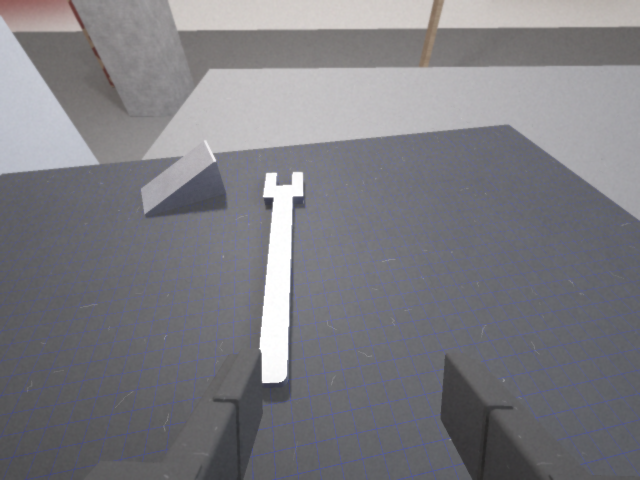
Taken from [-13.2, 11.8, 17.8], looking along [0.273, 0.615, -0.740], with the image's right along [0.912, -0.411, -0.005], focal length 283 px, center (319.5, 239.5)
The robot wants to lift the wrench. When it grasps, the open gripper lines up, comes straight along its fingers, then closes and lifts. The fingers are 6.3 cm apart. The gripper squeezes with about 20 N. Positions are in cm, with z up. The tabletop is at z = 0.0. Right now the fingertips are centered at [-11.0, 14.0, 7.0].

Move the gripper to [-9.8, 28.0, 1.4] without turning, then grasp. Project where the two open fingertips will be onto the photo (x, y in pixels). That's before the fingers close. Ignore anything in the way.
[238, 227] and [316, 228]

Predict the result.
It's held firmly, and lifts cleanly.
